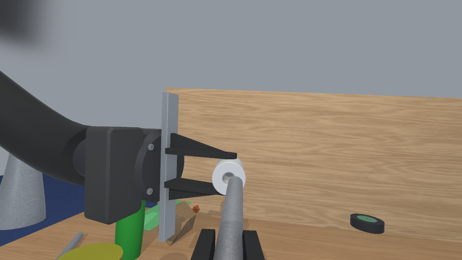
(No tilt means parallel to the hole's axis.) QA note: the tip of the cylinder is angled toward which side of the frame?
Right
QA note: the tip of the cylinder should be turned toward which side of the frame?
Left
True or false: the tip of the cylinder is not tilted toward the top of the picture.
False
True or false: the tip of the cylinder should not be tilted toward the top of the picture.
True
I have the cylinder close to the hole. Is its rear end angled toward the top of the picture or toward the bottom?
Bottom
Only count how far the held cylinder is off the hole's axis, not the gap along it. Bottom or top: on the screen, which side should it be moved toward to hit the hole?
bottom
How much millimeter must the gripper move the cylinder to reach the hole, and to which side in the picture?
4 mm to the left
